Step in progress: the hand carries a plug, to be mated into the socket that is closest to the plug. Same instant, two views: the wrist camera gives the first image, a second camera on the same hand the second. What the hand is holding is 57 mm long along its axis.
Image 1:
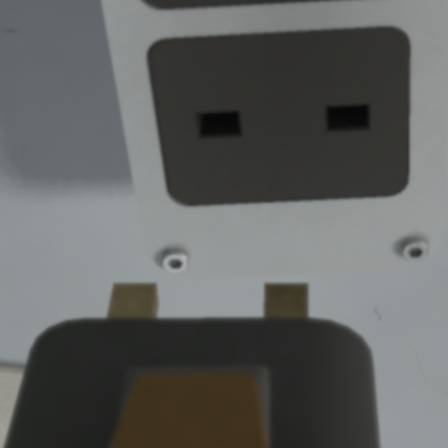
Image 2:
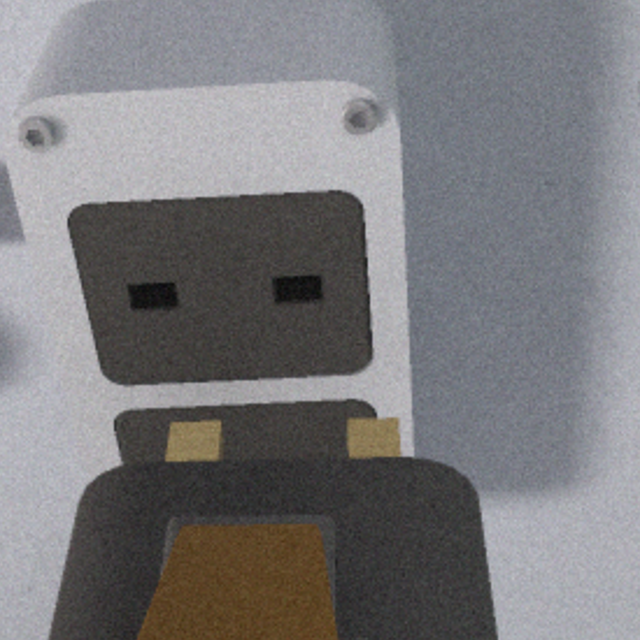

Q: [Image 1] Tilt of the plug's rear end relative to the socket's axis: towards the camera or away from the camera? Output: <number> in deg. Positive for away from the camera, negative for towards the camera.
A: 0
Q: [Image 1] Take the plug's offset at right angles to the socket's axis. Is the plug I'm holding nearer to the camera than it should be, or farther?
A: It's farther than it should be.
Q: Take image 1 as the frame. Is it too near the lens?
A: No
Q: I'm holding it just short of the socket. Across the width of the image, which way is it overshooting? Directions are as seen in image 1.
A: To the left.
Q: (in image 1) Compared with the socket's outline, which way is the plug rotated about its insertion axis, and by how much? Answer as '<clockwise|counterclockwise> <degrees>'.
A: clockwise 3
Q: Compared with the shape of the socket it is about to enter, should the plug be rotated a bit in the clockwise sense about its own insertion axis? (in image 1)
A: No
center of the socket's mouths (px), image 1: (282, 121)
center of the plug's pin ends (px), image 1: (211, 290)
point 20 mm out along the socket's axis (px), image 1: (283, 193)
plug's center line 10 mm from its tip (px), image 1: (207, 340)
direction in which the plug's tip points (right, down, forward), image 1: [0.01, -0.59, 0.81]
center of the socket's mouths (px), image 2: (226, 293)
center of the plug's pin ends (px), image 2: (285, 429)
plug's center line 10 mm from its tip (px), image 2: (283, 486)
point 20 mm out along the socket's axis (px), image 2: (215, 379)
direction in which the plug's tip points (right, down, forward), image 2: [-0.01, -0.58, 0.81]
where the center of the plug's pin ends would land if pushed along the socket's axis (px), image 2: (295, 263)
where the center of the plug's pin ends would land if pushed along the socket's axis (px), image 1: (222, 148)
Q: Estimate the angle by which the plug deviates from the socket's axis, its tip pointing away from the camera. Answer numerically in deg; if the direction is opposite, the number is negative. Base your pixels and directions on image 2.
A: 0
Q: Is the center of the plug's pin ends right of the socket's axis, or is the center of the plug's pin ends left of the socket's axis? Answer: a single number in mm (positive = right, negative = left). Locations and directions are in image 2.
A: +10
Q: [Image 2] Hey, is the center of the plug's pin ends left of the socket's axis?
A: no
